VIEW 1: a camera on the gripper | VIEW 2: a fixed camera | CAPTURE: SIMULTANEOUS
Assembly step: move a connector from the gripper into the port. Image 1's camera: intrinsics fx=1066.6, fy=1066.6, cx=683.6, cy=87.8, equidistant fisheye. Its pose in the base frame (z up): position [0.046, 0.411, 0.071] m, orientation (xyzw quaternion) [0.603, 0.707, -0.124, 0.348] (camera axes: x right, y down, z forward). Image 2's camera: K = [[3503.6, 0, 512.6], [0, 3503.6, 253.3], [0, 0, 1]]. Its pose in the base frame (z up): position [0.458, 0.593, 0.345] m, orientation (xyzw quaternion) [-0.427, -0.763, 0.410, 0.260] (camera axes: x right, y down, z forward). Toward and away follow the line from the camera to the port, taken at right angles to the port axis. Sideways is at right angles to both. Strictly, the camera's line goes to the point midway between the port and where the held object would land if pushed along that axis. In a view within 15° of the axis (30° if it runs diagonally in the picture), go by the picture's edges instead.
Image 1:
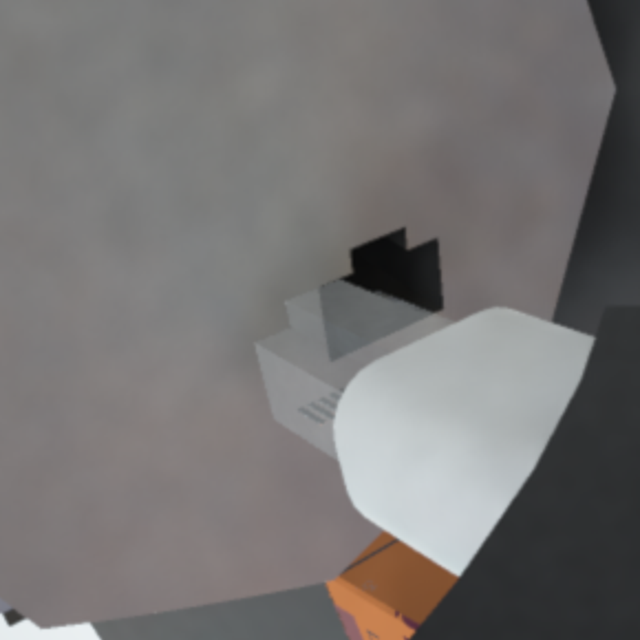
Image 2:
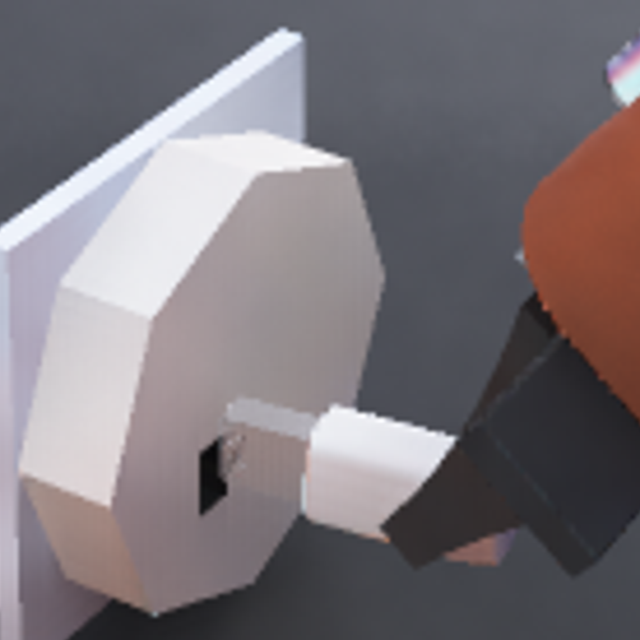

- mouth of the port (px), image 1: [384, 298]
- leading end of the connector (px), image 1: [324, 353]
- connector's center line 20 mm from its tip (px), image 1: [487, 434]
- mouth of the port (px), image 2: [213, 474]
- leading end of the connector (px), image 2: [229, 437]
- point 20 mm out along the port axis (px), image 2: [322, 516]
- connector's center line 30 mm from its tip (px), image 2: [411, 487]
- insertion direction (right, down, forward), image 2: [-0.86, -0.30, 0.40]
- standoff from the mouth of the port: 0.30 cm
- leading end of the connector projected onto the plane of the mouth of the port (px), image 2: [212, 431]
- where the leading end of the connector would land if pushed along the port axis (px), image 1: [304, 337]
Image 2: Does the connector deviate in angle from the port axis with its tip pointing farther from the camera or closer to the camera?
closer
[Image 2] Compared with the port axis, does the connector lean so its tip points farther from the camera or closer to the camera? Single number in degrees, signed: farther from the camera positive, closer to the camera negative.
-7.6
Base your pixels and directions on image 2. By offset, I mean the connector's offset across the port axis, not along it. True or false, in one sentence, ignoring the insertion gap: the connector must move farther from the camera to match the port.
True, it must move farther from the camera.
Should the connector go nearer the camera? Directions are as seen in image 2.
No
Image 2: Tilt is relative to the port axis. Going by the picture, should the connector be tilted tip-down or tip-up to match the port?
tip-up
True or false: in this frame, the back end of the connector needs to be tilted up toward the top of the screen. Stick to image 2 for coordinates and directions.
False
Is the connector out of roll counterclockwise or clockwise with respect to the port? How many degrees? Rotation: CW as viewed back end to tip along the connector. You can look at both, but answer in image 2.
clockwise, 1.2 degrees
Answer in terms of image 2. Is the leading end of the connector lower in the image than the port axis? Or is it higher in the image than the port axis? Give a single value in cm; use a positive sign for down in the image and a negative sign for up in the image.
-0.60
